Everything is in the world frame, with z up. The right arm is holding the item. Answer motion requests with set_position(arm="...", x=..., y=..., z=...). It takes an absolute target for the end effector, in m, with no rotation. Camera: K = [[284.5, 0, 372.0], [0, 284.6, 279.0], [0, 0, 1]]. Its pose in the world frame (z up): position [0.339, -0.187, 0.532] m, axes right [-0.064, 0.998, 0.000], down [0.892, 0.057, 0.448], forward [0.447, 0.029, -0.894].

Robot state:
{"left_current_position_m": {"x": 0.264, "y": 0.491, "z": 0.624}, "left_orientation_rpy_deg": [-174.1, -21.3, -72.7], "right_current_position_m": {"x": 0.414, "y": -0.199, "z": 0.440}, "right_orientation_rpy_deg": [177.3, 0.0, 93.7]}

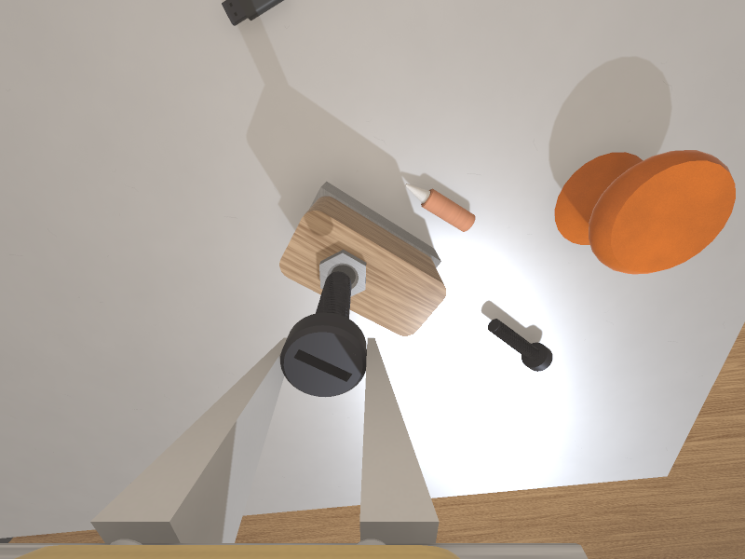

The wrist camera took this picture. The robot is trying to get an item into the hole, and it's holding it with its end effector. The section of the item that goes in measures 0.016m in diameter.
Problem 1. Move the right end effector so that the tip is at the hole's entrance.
set_position(arm="right", x=0.421, y=-0.198, z=0.419)
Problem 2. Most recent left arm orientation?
[-174.1, -21.3, -72.7]
